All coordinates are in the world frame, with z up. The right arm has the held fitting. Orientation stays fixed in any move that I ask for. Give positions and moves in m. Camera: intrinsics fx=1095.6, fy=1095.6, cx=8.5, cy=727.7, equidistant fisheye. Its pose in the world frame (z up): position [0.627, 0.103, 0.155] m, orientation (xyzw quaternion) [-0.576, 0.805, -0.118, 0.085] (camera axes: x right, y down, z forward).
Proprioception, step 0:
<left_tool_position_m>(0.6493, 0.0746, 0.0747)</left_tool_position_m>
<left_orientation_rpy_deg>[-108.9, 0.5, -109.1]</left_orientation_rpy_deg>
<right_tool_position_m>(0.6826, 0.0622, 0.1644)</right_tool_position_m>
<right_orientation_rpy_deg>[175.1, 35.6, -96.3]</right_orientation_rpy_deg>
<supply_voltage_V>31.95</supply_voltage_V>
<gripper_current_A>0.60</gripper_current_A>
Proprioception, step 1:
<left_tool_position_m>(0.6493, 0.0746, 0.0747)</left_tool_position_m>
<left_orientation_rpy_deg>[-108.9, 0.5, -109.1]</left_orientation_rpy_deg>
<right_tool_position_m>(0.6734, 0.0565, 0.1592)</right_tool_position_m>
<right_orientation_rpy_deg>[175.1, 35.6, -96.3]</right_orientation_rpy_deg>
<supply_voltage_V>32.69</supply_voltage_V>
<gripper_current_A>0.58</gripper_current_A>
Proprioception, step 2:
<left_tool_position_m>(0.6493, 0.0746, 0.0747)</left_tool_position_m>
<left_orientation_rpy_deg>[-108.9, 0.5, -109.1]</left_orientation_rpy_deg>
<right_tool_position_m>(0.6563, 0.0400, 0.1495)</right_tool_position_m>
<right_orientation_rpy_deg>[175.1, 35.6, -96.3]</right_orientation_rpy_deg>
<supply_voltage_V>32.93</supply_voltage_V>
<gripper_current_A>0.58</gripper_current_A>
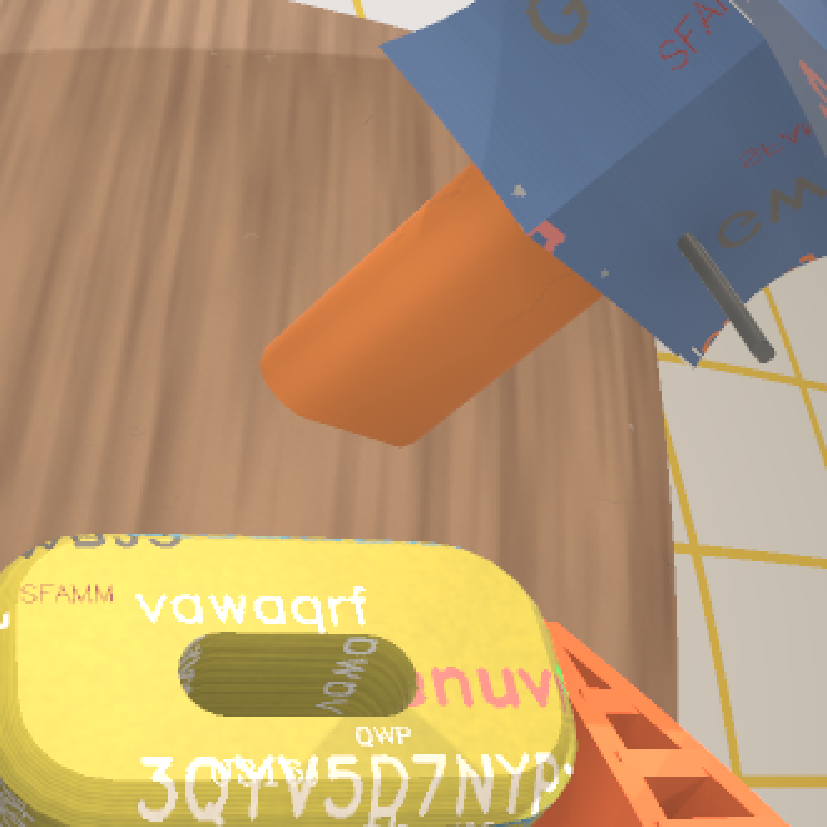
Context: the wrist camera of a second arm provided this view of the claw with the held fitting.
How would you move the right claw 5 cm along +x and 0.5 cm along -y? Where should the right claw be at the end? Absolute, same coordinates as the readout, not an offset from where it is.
(0.7063, 0.0350, 0.1495)
